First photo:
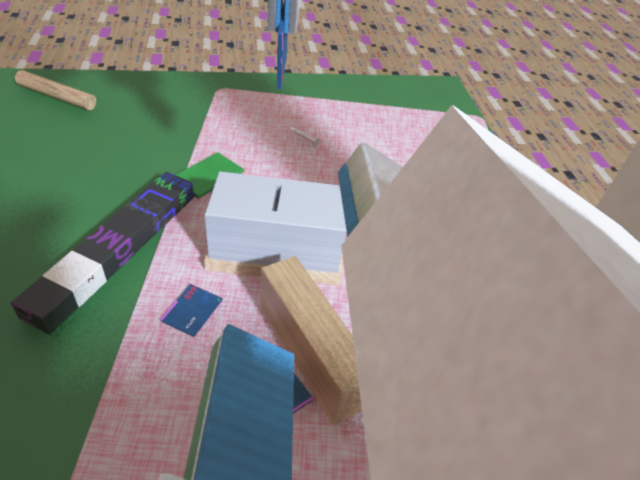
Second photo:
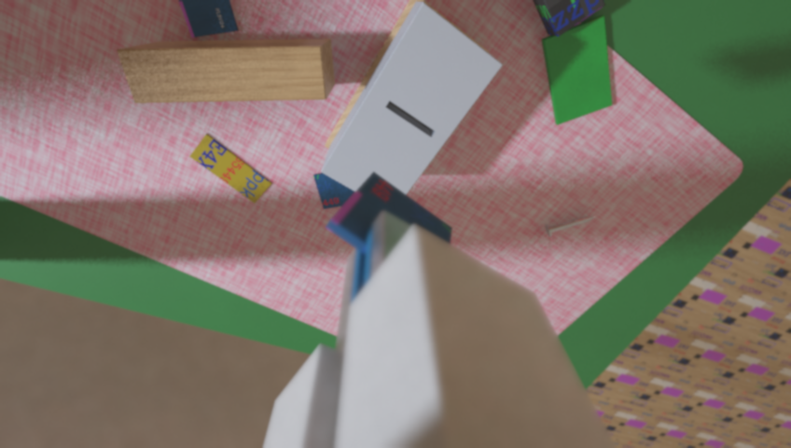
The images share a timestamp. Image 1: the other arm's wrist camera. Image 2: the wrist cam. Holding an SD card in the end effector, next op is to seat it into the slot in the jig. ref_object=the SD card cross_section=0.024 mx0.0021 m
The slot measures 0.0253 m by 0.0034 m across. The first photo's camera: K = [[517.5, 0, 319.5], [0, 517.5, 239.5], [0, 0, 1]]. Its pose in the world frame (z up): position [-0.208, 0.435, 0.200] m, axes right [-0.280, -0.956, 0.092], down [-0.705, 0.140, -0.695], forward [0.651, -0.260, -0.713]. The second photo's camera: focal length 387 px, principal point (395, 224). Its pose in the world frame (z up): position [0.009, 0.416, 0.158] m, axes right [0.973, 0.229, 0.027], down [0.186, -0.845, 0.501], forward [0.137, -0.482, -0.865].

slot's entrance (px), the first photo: (276, 197)
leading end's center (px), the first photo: (282, 72)
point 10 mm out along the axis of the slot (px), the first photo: (277, 185)
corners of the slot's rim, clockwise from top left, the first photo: (276, 184), (282, 185), (277, 211), (271, 210)
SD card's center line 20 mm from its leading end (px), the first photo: (282, 39)
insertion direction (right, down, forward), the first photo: [-0.09, 0.70, 0.71]
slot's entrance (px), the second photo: (411, 119)
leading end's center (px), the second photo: (411, 202)
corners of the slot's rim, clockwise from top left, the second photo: (389, 100), (435, 131), (431, 137), (385, 107)
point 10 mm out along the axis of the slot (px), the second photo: (412, 125)
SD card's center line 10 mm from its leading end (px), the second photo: (404, 217)
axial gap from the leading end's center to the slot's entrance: 89 mm
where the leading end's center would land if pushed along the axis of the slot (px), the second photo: (398, 112)
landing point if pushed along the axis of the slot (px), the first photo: (276, 204)
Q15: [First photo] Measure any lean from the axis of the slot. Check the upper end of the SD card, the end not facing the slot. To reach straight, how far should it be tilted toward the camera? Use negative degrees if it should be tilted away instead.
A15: -14°
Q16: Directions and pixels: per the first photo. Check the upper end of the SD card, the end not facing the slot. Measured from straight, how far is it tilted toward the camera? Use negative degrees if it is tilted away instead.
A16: 14°
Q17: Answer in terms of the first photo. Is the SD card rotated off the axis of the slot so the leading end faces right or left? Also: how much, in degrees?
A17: 1° right
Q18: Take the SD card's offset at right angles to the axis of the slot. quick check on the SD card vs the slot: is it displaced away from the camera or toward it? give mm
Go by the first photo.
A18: toward the camera, 6 mm
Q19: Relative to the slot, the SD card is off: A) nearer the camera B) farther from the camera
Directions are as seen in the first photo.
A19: A
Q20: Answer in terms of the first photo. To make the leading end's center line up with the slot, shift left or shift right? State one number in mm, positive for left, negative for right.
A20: 0
